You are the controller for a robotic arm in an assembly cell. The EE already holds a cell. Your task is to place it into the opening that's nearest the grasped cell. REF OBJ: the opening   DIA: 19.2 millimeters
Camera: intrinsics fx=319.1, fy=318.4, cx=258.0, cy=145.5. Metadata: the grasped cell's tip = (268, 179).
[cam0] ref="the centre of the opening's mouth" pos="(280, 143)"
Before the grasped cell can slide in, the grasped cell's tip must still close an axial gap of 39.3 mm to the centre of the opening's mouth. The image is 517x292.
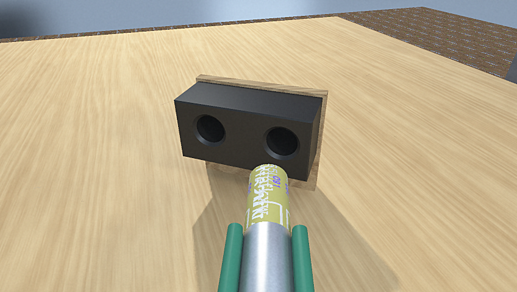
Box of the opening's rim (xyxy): [265, 129, 296, 157]
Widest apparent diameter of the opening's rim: 33 px
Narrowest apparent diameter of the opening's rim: 26 px
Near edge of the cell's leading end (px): (275, 164)
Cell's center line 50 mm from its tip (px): (266, 270)
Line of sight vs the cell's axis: 38°
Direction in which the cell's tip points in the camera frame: [0.04, -0.54, 0.84]
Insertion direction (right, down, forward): [0.32, -0.52, 0.79]
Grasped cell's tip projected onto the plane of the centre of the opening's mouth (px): (288, 137)
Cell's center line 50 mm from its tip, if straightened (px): (226, 264)

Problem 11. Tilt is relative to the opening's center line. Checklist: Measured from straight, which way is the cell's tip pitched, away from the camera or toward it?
The tip is pitched 6° away from the camera.

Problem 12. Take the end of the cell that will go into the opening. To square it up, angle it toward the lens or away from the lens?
Toward the lens

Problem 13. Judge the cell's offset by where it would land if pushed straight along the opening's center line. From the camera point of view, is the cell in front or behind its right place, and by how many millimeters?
In front, 6.3 mm

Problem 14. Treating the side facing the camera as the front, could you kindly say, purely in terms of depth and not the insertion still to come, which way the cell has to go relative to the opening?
Toward the back

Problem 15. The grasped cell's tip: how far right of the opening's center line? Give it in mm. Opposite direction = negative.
2.6

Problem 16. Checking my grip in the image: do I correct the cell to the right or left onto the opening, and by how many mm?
Left, 2.6 mm

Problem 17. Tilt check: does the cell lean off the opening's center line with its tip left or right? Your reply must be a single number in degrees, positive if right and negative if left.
-15

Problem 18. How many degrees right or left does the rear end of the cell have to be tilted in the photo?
15° left.
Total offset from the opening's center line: 6.8 mm
